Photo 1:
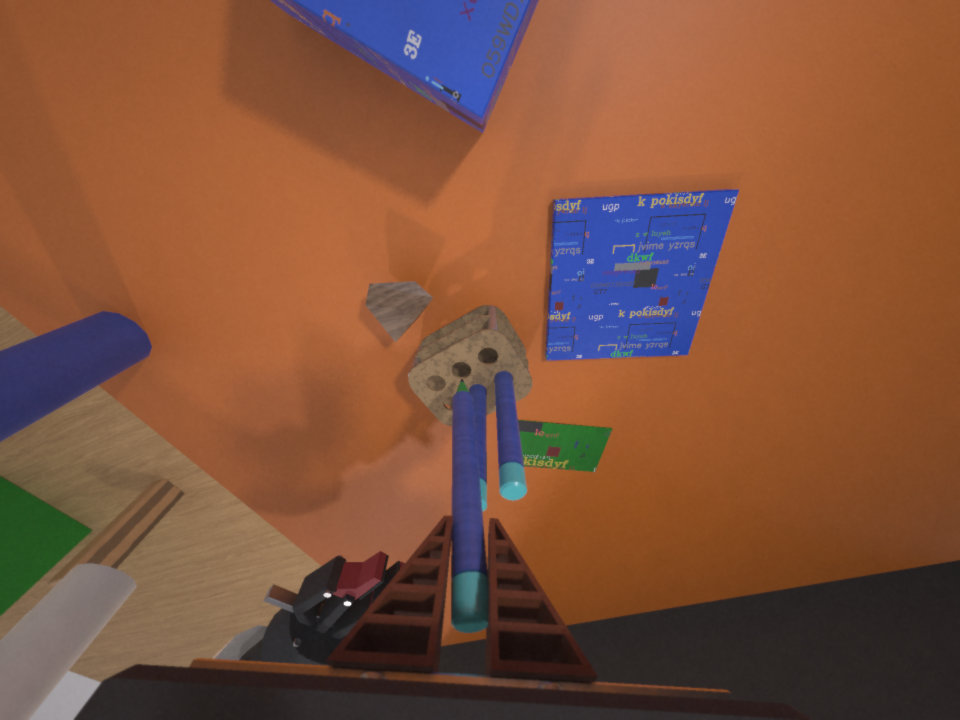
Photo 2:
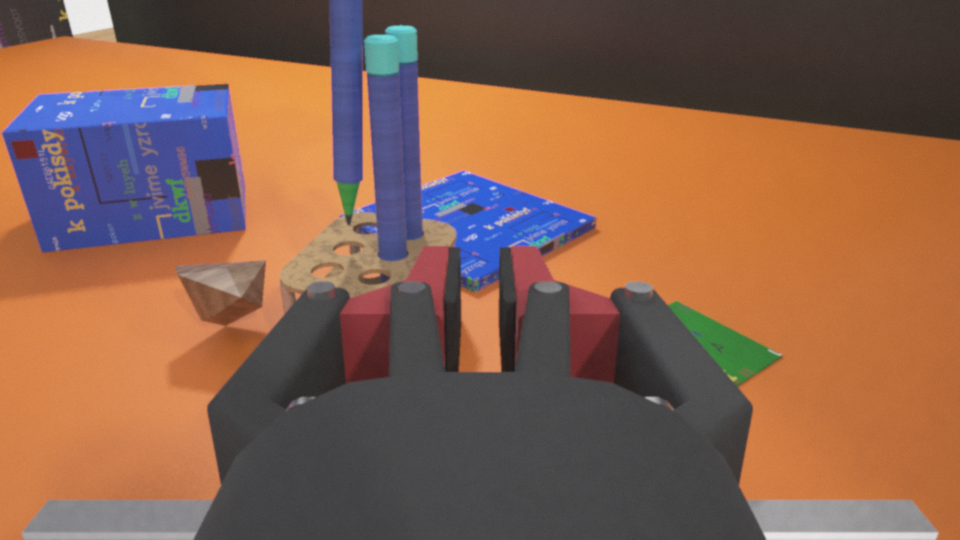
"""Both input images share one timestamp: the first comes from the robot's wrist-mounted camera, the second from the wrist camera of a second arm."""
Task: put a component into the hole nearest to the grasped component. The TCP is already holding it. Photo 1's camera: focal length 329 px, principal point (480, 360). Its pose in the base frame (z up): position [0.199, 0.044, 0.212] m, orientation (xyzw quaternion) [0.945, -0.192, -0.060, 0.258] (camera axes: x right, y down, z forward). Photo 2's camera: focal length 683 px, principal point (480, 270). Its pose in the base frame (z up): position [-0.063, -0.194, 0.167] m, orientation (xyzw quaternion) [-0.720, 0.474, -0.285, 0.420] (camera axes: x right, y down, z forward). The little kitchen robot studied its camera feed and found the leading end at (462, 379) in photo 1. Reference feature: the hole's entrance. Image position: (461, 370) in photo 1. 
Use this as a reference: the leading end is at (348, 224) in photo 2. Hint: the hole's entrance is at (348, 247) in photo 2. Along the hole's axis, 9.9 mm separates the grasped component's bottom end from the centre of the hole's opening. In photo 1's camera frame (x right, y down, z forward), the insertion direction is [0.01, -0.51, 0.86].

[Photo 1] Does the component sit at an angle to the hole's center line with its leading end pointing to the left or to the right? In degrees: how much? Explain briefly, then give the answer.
Leading end at (462, 379)
50 mm back along its center line: (464, 440)
If it were straight, that would be at (455, 440)
The difference has a component of 8.8 px to the right
At about 2.17 px/mm, that's 8.8 / 2.17 = 4.1 mm
Its tail end leans asin(4.1 / 50) = 5° that way, so its leading end points to the left
=> 5 degrees left
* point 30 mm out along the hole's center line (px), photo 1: (457, 400)
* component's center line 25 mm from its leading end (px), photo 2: (348, 164)
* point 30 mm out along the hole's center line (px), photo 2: (342, 178)
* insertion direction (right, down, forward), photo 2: [-0.01, 0.87, 0.49]
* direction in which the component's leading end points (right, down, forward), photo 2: [-0.07, 0.90, 0.44]
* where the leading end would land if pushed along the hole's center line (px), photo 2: (350, 247)
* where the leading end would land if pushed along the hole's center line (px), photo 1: (463, 370)
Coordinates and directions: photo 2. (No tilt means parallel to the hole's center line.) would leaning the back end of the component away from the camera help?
no
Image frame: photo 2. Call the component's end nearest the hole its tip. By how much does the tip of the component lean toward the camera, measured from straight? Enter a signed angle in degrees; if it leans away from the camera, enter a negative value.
2°
